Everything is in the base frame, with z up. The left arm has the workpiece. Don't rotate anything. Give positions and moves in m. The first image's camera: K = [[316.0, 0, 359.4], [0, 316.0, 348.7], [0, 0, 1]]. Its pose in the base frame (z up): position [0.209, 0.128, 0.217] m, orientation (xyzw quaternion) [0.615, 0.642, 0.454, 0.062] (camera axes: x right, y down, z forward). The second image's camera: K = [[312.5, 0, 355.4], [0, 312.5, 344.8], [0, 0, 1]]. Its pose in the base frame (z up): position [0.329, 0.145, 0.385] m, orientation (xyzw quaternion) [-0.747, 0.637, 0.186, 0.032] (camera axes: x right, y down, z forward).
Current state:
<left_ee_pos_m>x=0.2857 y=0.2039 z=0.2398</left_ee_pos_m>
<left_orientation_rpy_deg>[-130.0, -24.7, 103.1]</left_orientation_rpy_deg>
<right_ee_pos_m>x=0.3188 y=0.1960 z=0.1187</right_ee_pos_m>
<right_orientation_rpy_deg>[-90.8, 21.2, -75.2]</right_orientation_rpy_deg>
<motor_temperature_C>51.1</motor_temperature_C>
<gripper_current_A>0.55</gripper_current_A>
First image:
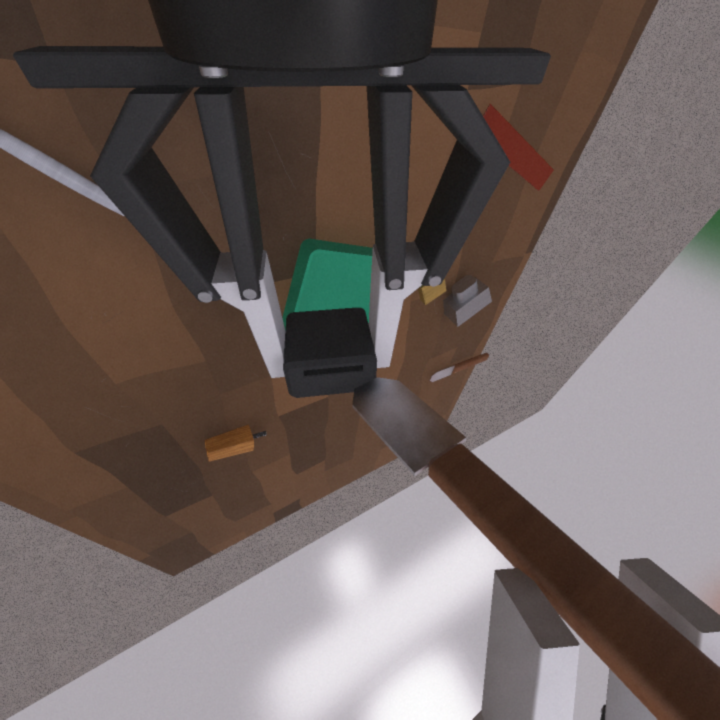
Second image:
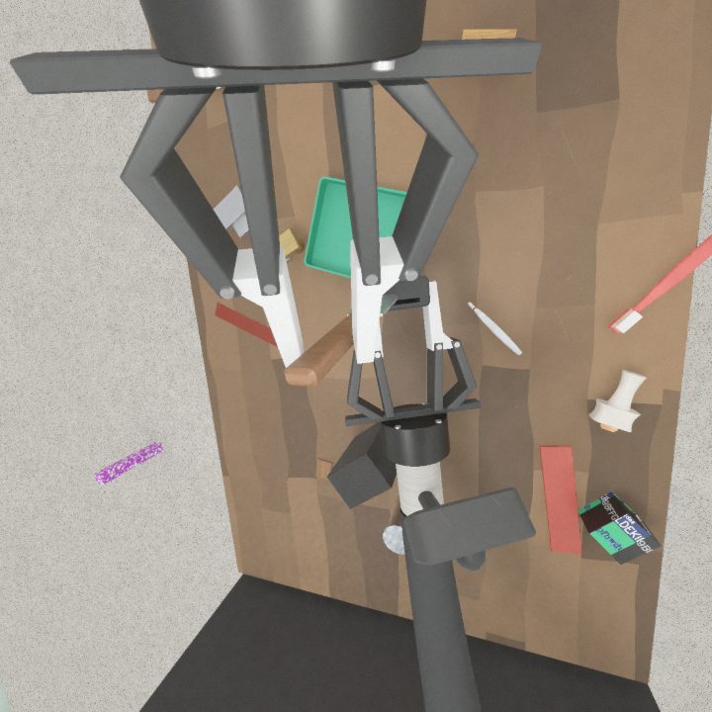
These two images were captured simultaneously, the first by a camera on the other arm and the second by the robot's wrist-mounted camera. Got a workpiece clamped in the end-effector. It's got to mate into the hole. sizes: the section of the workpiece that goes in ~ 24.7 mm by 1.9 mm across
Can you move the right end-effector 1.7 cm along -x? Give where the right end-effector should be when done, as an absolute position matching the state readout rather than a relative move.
x=0.3018 y=0.1960 z=0.1187
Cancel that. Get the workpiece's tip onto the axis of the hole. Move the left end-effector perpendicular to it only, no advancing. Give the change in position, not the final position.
x=-0.0036 y=-0.0143 z=-0.0057
